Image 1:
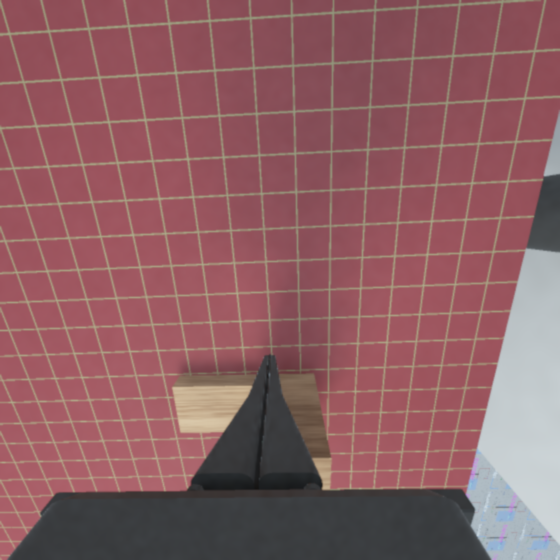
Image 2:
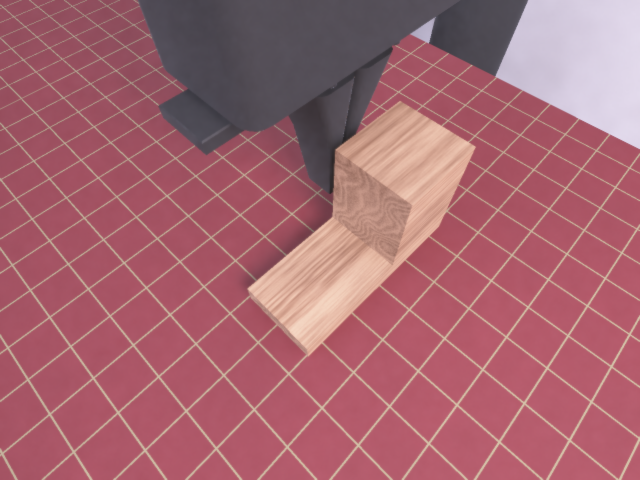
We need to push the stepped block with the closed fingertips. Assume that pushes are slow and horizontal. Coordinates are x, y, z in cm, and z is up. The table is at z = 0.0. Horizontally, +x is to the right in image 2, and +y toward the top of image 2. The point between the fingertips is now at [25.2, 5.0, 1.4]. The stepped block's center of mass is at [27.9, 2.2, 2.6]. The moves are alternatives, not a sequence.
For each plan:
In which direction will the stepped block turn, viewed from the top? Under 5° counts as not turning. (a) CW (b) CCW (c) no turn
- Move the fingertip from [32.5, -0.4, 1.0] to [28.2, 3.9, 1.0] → b
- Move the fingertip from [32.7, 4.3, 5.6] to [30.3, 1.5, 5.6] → a
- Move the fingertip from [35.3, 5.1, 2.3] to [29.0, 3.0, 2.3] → c
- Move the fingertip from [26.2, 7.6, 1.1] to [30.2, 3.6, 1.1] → a
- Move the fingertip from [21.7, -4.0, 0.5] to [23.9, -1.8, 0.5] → c
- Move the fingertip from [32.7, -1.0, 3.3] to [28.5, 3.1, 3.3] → b
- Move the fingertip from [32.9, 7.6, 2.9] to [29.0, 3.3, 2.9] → c
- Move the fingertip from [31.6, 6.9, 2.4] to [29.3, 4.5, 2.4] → c
